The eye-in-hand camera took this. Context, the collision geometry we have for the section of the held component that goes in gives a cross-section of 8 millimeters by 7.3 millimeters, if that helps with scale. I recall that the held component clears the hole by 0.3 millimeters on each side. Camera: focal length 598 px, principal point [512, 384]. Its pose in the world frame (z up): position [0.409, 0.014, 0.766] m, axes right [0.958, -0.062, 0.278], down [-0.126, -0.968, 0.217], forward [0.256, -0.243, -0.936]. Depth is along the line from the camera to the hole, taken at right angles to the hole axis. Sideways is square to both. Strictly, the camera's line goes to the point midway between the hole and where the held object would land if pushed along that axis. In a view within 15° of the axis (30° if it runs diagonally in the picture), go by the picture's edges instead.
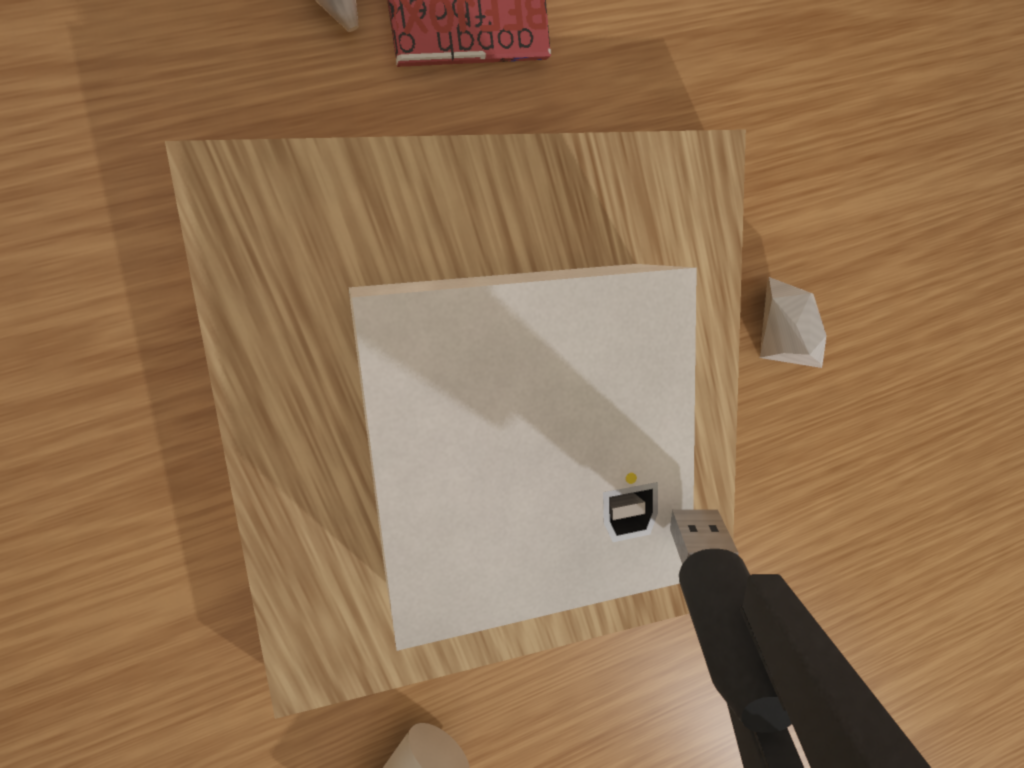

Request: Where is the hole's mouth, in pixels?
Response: [631, 512]
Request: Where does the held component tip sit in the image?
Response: [692, 525]
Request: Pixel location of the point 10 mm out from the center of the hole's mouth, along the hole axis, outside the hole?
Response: [659, 538]
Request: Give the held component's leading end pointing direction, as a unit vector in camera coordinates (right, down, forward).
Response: [0.02, -0.41, 0.91]
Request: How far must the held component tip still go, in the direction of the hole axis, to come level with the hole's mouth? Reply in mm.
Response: 2.9 mm
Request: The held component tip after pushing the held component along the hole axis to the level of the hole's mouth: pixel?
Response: [683, 518]
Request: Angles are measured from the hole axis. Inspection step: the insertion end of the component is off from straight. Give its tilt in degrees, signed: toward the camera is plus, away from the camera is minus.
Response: -5°
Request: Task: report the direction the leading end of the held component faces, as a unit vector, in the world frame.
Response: [0.30, 0.17, -0.94]
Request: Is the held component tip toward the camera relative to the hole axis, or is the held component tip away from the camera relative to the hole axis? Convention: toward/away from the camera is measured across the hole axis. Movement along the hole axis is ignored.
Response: away
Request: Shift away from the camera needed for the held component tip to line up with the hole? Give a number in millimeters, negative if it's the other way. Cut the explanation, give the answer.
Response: -9.7
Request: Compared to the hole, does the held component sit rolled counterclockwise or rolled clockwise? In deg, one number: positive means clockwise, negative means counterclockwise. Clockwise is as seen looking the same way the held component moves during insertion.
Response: 1
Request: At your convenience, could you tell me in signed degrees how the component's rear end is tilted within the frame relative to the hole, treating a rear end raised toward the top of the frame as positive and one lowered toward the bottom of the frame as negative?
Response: -20°
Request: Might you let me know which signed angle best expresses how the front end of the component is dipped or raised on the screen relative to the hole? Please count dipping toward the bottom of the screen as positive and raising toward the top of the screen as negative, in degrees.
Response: -20°
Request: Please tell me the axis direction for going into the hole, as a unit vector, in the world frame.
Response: [0.00, 0.00, -1.00]
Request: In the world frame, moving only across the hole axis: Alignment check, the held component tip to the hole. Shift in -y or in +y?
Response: +y
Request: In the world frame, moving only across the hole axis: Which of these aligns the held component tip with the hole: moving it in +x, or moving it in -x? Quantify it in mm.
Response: -x, 10.6 mm
